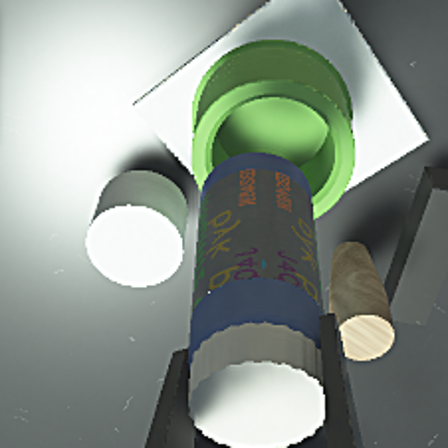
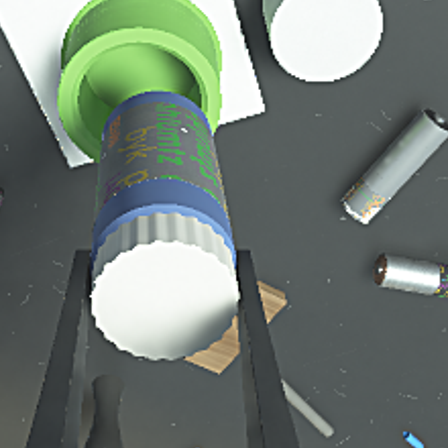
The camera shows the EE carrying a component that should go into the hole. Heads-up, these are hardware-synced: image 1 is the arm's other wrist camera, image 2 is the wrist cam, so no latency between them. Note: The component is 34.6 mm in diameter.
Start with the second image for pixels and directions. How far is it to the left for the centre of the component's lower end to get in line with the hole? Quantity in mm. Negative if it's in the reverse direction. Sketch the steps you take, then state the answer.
Leading end at (157, 140), hole at (139, 106)
Gap along the axis ≈ 21.8 mm
Pushed straight in, it lands at (157, 106)
Its miss has a component of 18.0 px to the right
Scale that way ≈ 2.99 px/mm
Offset = 18.0 / 2.99 = 6.0 mm
Answer: 6.0
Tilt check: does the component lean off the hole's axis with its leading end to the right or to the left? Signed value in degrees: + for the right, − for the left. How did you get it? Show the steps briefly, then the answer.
Leading end at (157, 140)
50 mm back along its center line: (161, 223)
If it were straight, that would be at (156, 240)
The difference has a component of 4.5 px to the right
At about 3.84 px/mm, that's 4.5 / 3.84 = 1.2 mm
Its tail end leans asin(1.2 / 50) = 1° that way, so its leading end points to the left
Answer: -1
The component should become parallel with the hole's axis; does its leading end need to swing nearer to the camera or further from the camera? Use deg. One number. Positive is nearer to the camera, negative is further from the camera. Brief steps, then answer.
If it were straight, the component would be seen about 31° from end-on
It's seen about 25° from end-on
Its tail end leans 31 - 25 = 6° nearer to the camera, so its leading end points further from the camera
Answer: 6
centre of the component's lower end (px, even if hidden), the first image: (256, 196)
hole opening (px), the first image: (273, 159)
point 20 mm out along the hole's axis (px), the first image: (274, 188)
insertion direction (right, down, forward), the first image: [0.00, -0.61, 0.79]
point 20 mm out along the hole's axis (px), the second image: (138, 137)
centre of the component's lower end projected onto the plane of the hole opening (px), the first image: (256, 164)
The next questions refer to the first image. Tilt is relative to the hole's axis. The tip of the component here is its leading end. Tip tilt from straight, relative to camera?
6° toward the camera.
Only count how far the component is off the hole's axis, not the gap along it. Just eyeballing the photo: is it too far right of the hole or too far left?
It's too far left.
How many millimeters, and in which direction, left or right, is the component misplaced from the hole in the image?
5.8 mm, left
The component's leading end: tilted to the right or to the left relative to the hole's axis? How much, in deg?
0 deg
